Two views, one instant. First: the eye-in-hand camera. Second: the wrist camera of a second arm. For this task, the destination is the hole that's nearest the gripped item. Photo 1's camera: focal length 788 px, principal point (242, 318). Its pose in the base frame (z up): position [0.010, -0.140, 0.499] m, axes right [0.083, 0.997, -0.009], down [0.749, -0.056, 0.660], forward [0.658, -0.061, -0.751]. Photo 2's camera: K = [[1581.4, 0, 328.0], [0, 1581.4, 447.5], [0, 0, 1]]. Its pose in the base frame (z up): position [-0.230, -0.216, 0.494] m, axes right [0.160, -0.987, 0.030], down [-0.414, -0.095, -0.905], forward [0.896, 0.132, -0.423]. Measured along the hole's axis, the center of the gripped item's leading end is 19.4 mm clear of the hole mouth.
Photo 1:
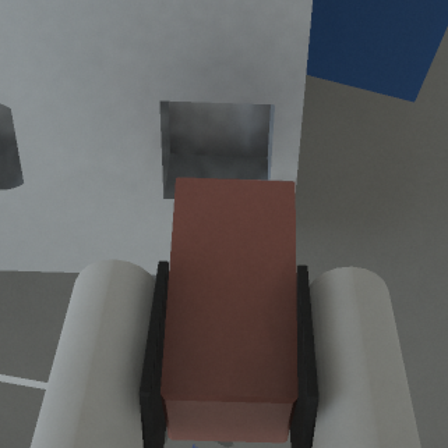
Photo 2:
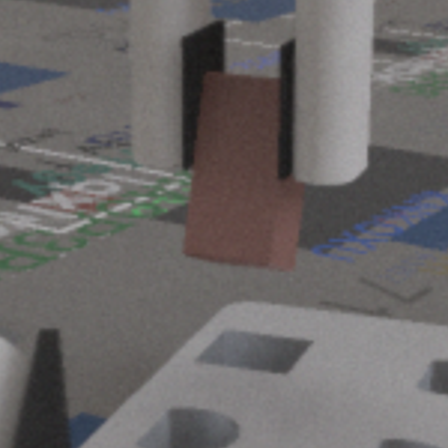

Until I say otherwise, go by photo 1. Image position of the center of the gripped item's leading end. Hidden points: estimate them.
(234, 210)
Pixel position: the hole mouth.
(216, 153)
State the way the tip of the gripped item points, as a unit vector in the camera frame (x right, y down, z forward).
[0.02, -0.89, 0.45]
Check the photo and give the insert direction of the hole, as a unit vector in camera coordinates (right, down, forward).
[0.01, -0.66, 0.75]
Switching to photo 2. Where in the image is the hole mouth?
(255, 351)
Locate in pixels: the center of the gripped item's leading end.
(239, 264)
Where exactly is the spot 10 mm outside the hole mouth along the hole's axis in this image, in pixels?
(255, 307)
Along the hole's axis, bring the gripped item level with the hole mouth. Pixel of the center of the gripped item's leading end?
(238, 349)
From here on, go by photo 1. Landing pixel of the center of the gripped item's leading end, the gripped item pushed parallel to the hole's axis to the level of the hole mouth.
(236, 153)
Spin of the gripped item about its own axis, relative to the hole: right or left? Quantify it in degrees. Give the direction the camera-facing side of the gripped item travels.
0 degrees
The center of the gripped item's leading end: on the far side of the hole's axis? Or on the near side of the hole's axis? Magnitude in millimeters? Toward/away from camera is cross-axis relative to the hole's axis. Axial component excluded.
0.3 mm to the near side
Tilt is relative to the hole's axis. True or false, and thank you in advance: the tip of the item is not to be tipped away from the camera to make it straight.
False
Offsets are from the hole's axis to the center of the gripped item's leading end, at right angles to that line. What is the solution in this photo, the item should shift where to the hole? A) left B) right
A
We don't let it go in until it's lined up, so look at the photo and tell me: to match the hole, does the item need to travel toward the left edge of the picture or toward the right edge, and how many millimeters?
Toward the left edge, 3.7 mm
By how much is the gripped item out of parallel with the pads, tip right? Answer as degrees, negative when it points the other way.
0
